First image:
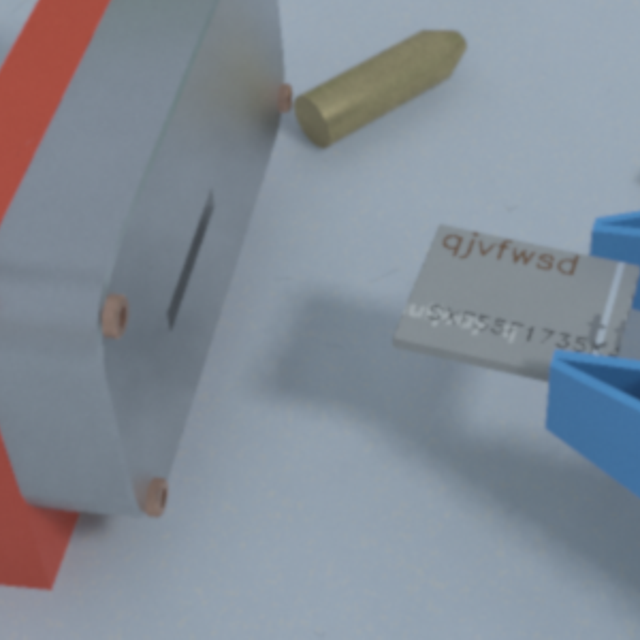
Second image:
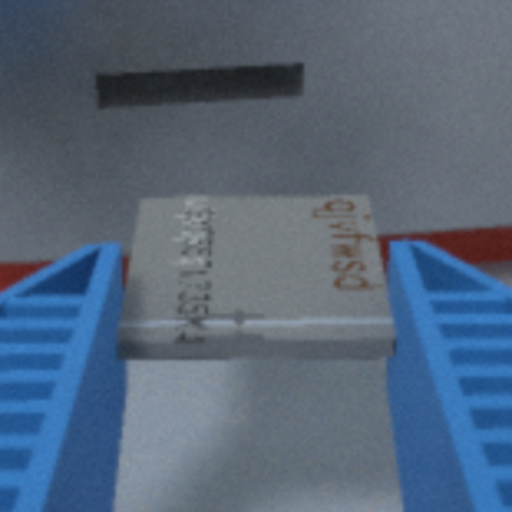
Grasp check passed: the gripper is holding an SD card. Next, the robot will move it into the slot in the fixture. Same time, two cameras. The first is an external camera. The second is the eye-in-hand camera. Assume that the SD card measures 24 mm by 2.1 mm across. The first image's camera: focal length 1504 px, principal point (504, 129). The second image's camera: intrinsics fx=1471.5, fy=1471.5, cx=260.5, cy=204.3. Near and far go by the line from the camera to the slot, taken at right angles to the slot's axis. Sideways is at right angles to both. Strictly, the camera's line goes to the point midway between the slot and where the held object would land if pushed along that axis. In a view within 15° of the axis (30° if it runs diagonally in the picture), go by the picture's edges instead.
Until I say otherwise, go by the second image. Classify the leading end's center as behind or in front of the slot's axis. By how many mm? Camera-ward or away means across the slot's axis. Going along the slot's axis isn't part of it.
3.1 mm behind

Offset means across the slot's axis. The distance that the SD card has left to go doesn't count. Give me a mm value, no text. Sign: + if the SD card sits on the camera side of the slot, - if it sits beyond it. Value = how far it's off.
-3.1

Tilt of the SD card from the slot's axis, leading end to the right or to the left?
right
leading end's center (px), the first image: (416, 283)
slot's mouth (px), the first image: (191, 257)
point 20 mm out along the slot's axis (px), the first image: (323, 268)
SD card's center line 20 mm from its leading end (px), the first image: (545, 311)
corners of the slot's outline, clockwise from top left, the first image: (211, 186), (214, 206), (170, 333), (166, 313)
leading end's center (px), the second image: (254, 204)
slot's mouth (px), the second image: (201, 85)
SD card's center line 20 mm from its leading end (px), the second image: (255, 287)
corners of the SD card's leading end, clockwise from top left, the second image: (141, 196), (368, 194), (367, 212), (142, 215)
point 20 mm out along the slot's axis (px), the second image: (224, 137)
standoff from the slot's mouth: 33.8 mm
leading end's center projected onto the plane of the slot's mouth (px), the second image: (211, 106)
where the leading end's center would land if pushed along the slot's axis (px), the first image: (196, 264)
